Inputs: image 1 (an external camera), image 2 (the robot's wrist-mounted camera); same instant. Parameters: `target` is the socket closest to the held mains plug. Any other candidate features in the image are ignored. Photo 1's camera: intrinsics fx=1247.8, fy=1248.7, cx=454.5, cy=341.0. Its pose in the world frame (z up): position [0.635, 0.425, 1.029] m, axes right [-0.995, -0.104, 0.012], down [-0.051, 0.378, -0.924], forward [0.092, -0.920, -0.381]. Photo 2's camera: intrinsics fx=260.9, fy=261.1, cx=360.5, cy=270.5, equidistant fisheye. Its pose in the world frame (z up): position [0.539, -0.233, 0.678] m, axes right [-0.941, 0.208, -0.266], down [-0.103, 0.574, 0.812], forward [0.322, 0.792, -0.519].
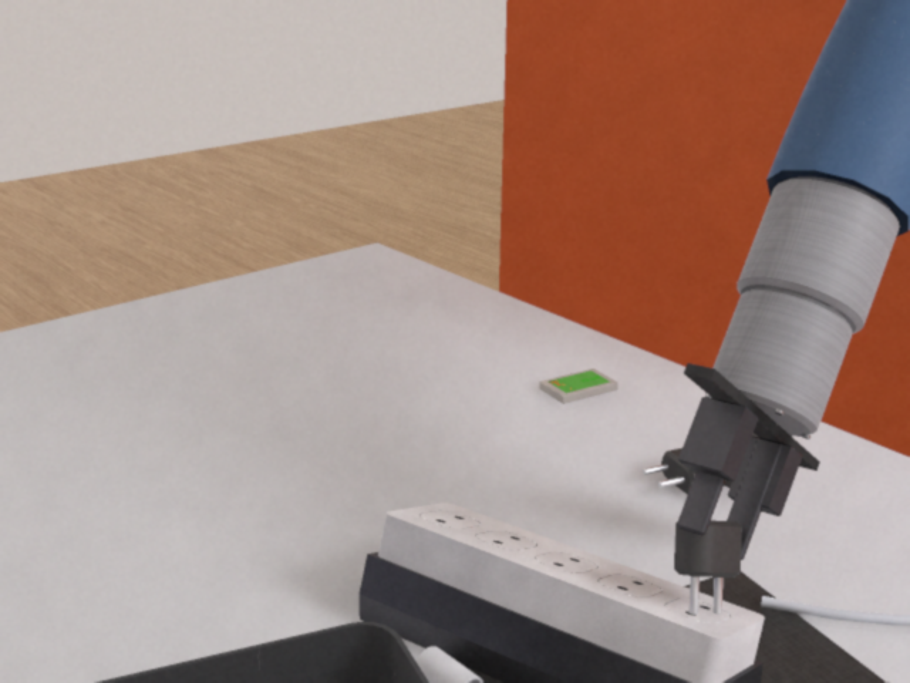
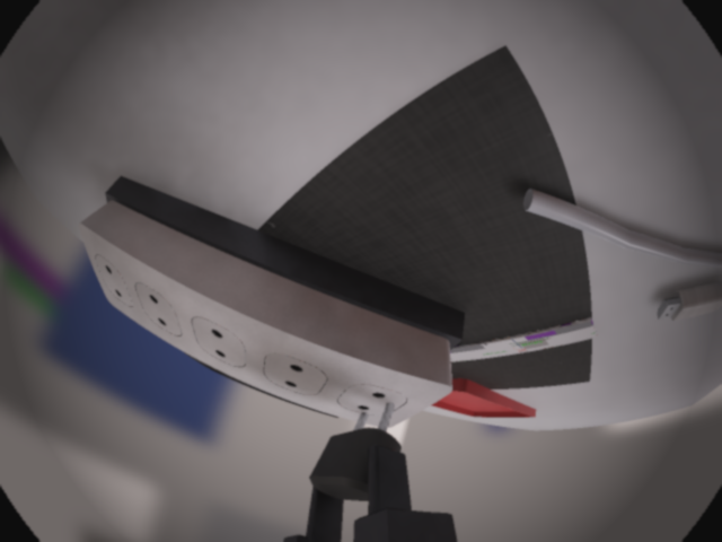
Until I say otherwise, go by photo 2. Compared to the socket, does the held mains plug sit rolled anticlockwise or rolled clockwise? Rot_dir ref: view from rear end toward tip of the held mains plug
Clockwise
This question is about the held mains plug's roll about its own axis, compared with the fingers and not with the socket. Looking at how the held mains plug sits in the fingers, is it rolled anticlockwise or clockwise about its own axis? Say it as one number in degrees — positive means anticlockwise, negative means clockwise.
-10
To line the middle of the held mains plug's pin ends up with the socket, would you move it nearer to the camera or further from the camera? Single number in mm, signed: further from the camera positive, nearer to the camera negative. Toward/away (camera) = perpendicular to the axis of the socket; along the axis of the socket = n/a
-6.2
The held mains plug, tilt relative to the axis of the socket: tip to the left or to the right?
Right
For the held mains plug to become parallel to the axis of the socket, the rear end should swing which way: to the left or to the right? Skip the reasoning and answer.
Right
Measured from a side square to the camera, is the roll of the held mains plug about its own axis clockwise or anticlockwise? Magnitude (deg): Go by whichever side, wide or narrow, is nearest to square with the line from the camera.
32° clockwise
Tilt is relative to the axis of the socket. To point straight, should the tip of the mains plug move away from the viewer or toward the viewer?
toward
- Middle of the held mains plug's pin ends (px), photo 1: (705, 613)
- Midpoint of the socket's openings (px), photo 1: (698, 610)
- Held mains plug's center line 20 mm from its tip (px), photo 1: (707, 572)
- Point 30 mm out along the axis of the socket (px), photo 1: (711, 552)
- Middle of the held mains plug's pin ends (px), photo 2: (377, 409)
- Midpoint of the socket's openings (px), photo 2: (370, 402)
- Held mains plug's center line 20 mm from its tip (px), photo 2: (363, 443)
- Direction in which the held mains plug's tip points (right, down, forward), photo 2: [0.33, -0.42, 0.84]
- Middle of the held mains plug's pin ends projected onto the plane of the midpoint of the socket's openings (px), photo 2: (377, 407)
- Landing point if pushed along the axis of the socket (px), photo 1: (705, 615)
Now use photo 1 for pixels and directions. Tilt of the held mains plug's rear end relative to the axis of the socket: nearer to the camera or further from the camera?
Further
